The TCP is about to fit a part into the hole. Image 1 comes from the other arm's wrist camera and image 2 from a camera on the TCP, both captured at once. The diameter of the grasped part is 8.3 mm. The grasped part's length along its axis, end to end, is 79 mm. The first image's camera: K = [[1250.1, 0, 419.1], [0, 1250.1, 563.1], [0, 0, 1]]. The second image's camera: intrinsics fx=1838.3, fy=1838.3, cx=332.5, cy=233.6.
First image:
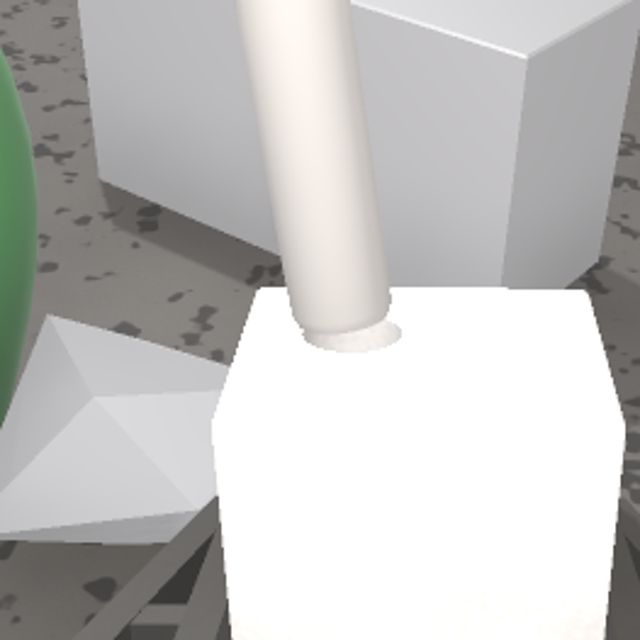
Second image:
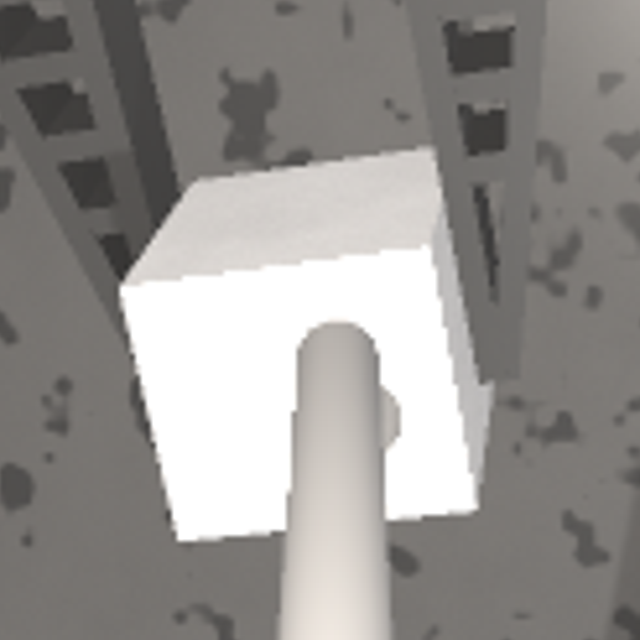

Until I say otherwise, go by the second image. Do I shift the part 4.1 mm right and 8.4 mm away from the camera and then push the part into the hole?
Not yet. Swing the part's back end 7° left, pivoting on its tip. Then make that move, and guide it straight in.
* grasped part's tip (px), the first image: (343, 317)
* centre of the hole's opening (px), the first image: (352, 333)
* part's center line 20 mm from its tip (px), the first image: (301, 57)
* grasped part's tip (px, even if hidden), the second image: (337, 354)
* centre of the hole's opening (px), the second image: (360, 418)
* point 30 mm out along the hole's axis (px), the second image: (318, 560)
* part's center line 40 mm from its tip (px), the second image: (335, 554)
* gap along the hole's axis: 5.2 mm
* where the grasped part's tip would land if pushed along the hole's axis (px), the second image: (344, 335)
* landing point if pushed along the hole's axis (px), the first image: (345, 376)
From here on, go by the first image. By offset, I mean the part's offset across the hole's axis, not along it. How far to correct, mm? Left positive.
-0.7 mm
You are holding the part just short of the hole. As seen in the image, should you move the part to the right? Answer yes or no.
Yes
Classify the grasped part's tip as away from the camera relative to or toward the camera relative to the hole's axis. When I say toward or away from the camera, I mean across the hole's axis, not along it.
toward
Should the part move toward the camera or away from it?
away
